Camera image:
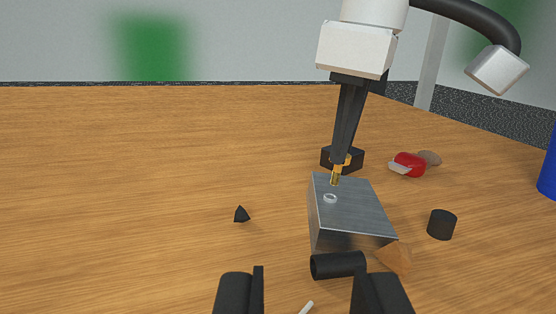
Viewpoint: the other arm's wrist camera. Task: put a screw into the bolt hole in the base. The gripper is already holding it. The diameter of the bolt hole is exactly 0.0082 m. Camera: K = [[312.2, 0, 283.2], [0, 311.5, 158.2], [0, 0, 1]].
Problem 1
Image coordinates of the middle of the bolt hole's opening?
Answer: (330, 196)
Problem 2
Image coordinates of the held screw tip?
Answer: (334, 184)
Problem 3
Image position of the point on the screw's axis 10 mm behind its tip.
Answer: (336, 174)
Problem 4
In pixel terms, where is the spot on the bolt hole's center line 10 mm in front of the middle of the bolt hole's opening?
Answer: (332, 186)
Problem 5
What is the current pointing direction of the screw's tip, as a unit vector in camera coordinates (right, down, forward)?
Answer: [-0.14, 0.91, 0.39]
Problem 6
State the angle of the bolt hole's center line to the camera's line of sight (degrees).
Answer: 62
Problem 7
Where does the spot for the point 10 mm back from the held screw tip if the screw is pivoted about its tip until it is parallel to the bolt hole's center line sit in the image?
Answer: (336, 174)
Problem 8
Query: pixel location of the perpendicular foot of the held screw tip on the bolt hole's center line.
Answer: (333, 185)
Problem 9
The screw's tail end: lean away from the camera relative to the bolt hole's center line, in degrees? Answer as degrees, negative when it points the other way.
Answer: 0
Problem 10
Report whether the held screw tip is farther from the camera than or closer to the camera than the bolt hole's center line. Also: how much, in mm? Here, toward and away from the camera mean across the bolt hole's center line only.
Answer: 3.2 mm farther
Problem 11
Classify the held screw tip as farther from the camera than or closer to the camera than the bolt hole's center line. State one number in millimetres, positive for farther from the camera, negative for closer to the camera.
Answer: 3.2
